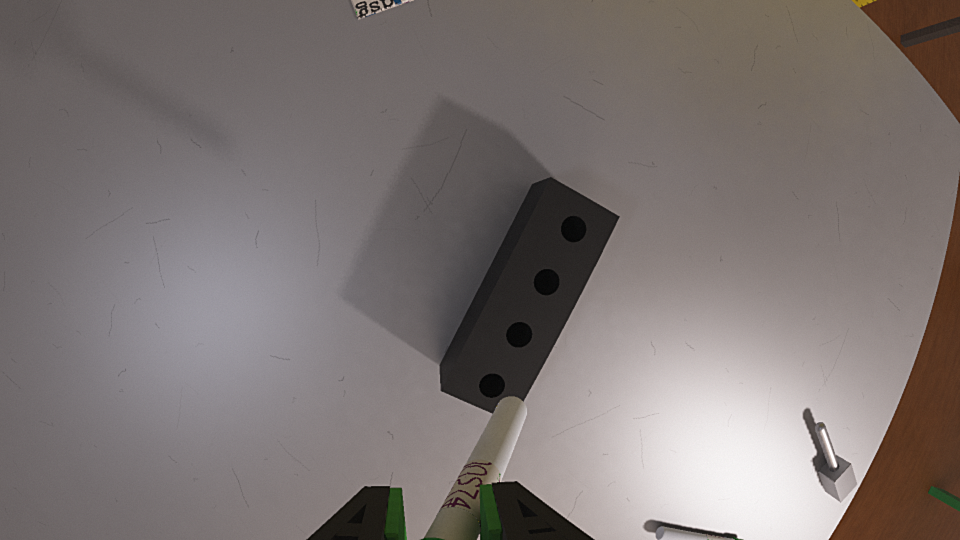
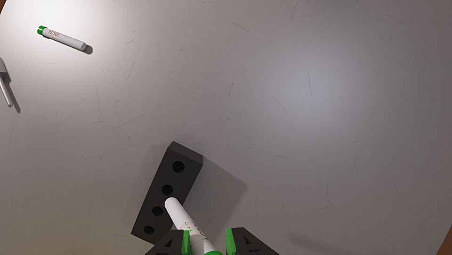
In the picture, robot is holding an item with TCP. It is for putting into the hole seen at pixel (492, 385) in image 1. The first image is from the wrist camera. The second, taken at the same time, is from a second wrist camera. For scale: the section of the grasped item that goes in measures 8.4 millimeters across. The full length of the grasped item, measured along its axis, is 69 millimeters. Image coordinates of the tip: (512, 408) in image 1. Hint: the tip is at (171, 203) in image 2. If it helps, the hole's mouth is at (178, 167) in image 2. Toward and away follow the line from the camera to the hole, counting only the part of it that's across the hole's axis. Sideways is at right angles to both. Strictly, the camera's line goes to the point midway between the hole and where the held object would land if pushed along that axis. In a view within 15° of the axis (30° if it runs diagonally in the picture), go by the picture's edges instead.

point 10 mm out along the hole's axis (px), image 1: (495, 395)
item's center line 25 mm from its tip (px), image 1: (491, 454)
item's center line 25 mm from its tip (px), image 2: (182, 221)
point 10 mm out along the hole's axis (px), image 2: (176, 170)
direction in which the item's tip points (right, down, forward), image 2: [-0.44, -0.04, 0.90]
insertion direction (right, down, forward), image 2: [-0.11, -0.10, 0.99]
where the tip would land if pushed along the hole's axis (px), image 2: (179, 178)
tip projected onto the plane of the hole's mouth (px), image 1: (492, 361)
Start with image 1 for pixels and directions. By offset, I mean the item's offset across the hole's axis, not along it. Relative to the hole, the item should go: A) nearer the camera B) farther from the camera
B
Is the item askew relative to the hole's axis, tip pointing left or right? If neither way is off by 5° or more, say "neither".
right
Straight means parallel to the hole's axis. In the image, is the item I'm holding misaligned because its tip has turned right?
Yes
